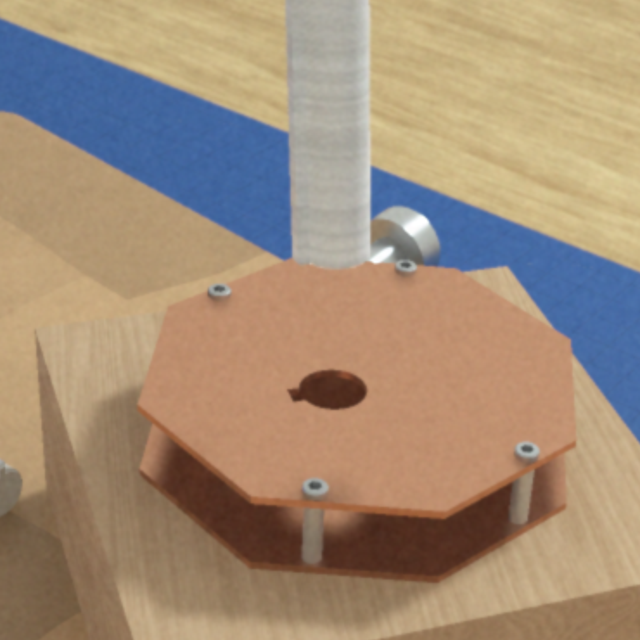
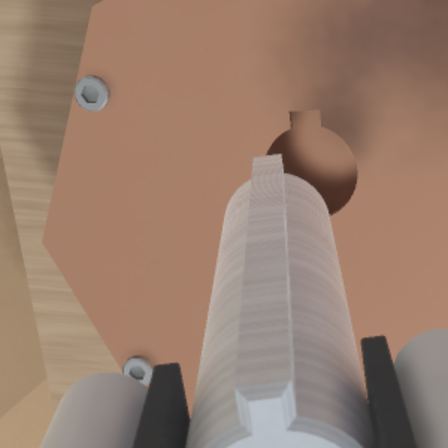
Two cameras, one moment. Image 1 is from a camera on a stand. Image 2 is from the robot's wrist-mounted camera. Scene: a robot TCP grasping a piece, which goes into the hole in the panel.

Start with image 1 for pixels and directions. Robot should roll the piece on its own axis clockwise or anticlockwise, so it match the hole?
clockwise

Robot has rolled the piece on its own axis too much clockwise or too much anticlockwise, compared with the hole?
anticlockwise

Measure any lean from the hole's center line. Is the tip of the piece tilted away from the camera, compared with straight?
No

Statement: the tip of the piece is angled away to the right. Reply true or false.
true

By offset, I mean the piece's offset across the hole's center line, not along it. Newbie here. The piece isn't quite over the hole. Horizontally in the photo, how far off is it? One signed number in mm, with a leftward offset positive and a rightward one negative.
+0.6 mm

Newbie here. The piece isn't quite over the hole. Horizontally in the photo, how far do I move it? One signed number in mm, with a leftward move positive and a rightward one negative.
-0.6 mm

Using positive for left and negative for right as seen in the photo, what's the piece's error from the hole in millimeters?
+0.6 mm
